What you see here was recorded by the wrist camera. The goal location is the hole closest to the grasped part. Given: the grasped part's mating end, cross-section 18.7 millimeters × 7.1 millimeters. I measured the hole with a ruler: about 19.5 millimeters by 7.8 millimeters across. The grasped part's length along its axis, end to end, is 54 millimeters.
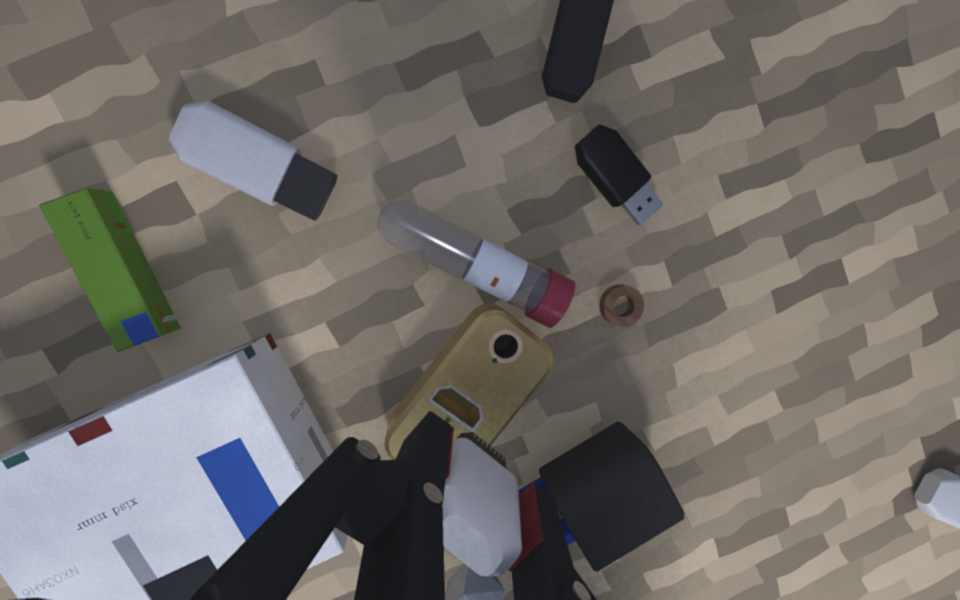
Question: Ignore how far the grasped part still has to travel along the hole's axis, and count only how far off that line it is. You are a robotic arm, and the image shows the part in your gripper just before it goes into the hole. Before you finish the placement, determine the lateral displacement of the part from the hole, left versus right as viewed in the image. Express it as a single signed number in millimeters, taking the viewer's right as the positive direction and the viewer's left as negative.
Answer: +4 mm
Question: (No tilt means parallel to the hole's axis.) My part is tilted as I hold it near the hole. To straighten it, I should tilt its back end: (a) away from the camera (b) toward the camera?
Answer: a
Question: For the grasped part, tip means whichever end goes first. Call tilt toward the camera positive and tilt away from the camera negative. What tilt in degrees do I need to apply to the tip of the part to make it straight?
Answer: +9°
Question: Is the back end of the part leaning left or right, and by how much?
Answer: Left, 8°
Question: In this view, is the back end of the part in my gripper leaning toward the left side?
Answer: Yes
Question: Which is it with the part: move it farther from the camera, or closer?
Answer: Move it closer to the camera, 7 mm.
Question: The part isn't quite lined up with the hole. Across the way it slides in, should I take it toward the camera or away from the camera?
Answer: toward
